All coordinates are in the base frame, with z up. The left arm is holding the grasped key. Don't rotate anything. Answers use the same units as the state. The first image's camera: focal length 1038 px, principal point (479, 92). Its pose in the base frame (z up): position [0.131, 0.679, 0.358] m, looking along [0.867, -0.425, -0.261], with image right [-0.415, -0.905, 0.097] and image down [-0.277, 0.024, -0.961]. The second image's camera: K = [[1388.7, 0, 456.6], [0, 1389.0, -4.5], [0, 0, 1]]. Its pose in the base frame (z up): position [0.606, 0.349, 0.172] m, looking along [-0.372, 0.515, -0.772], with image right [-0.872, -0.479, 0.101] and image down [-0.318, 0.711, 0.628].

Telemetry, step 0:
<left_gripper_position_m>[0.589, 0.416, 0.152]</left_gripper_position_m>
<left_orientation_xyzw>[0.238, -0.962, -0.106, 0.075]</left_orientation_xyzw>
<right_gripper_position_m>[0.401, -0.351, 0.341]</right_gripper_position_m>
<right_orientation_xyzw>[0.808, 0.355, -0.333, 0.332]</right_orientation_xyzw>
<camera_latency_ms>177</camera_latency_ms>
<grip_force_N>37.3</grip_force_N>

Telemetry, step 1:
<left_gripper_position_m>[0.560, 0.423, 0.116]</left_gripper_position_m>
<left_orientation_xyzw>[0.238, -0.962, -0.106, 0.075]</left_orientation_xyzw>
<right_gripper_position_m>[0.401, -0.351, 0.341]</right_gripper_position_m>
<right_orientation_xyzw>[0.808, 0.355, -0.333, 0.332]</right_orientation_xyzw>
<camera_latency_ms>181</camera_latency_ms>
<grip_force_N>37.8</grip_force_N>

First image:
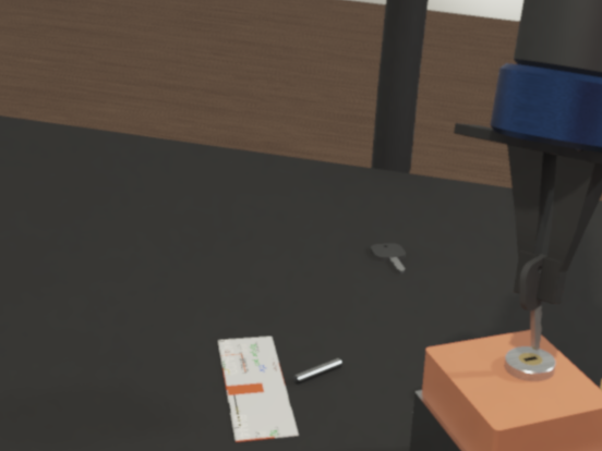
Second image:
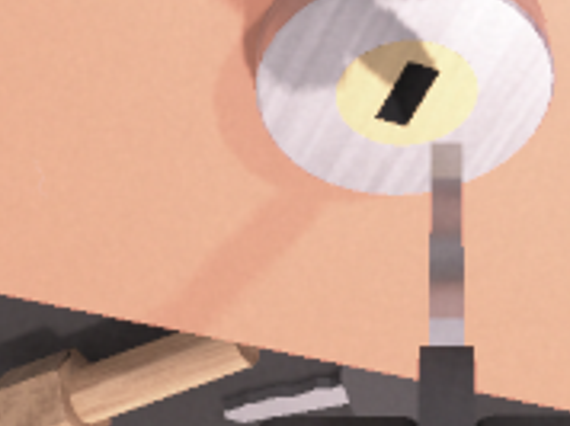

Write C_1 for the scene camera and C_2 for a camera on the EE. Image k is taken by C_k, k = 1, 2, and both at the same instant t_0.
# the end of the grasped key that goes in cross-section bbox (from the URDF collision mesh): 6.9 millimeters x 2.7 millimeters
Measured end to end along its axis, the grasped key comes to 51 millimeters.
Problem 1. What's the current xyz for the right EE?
[0.401, -0.351, 0.341]
